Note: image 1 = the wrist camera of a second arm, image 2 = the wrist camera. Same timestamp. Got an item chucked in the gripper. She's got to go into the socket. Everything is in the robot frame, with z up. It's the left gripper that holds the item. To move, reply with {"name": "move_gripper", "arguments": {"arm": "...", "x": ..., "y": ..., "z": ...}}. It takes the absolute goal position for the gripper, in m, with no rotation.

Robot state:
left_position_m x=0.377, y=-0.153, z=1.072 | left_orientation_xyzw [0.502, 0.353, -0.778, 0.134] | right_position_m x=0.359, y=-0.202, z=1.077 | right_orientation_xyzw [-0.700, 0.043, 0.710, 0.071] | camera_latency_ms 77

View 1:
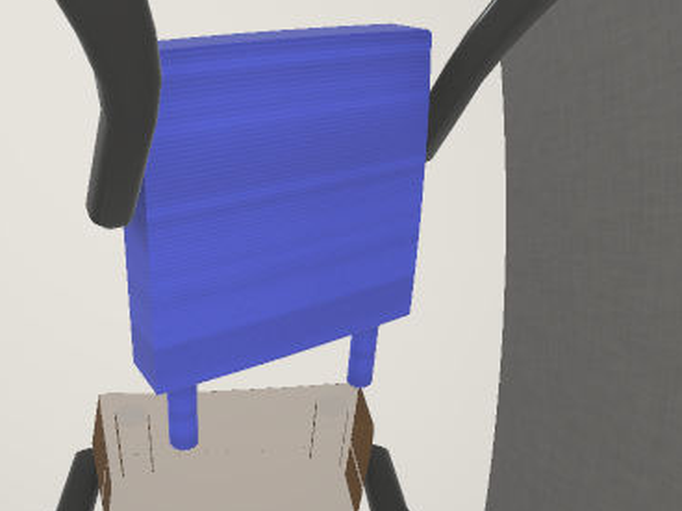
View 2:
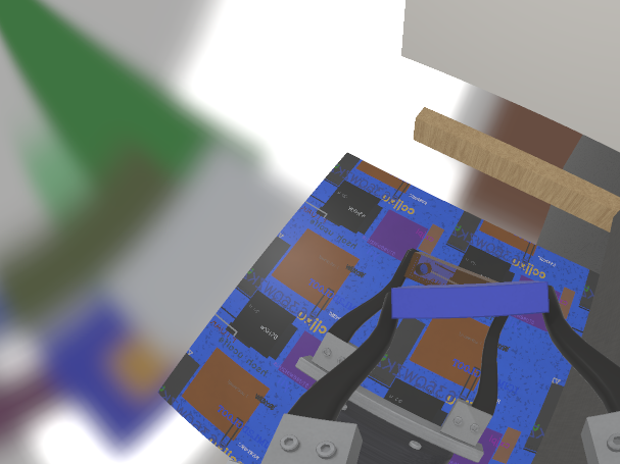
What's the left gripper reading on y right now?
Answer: -0.153
